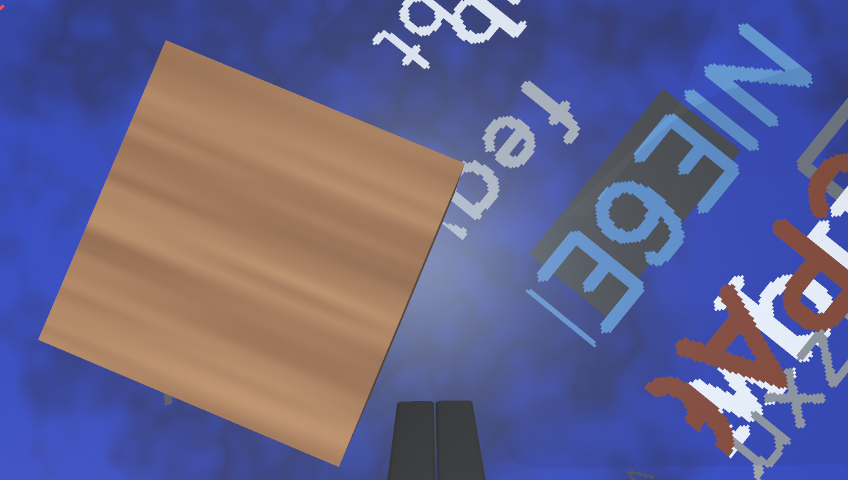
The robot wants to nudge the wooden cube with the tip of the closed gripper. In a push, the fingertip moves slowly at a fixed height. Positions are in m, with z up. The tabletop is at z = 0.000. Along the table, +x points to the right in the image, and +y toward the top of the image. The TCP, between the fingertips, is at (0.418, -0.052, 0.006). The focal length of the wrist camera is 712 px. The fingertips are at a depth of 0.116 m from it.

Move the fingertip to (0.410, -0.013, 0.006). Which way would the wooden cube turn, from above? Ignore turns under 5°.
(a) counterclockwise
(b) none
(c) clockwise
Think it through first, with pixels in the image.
The push goes from (435, 428) to (384, 188).
In the image, it goes mostly up.
The center of mass is at (285, 252). Projected to the push's height, it's at (302, 253).
The push's line passes right of the center of mass.
Pushing up, right of the center of mass, turns it counterclockwise.
Answer: a
